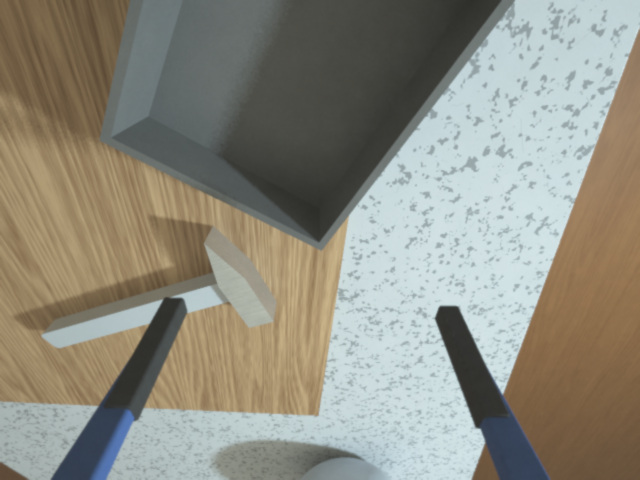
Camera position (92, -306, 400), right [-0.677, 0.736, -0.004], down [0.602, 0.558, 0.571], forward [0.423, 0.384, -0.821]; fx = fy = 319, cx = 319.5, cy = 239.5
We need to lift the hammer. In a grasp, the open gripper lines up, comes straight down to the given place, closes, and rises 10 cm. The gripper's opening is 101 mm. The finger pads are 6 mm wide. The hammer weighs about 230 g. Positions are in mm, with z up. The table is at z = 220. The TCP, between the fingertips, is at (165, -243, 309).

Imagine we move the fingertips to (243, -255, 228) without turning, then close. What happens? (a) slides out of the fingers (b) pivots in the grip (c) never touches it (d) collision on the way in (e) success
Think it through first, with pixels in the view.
Open fingertips: (155, 267) and (299, 272)
Their height above the table: 8 mm
Way in: clear.
The fingers overlap it by 12 mm from their tips.
Width at the pads: 21 mm
Once gripped, the pads press on it about 10° from head-on.
Weight: about 230 g
Center of mass: (229, 289), 18 mm horizontally from the middle of where it's gripped
The pads can hold that.
Answer: e

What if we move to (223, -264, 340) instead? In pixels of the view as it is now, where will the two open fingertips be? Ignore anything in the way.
(29, 419) and (299, 425)
